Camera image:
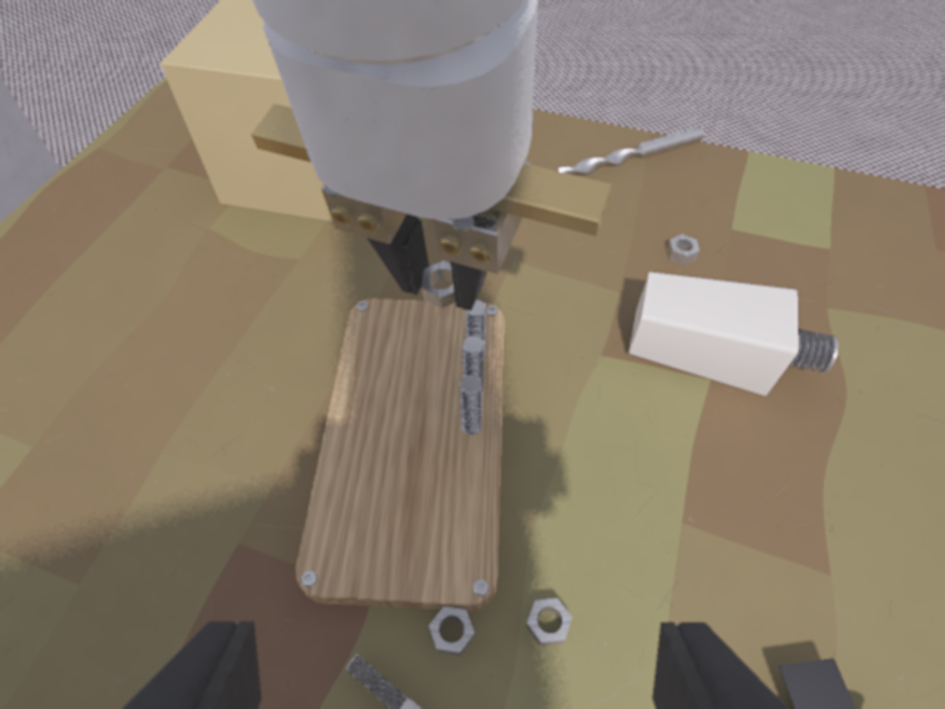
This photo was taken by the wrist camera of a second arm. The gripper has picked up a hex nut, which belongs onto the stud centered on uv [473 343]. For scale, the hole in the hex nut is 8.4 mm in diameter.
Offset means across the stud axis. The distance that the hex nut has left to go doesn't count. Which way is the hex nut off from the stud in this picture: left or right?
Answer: left
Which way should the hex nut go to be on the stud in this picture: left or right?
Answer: right
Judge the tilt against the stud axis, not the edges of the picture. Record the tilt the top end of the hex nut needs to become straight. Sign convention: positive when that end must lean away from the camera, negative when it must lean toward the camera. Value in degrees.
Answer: 7°
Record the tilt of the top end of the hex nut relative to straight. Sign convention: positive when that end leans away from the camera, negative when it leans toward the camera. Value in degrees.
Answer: -7°
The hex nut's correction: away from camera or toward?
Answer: Toward the camera.
